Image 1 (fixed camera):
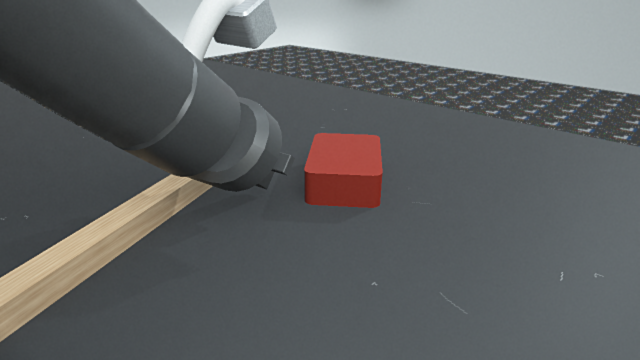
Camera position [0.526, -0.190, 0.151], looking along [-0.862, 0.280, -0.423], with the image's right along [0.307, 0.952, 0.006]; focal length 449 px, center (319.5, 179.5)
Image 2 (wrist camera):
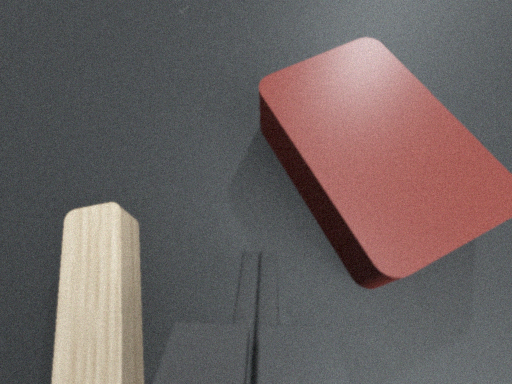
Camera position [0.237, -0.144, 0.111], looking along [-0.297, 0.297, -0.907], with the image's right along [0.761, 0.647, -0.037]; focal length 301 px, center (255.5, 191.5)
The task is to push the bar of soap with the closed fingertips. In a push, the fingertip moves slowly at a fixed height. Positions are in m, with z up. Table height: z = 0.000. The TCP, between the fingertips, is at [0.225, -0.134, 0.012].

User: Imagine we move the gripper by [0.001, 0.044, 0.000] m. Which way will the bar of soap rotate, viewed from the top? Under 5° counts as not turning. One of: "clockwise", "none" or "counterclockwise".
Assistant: none
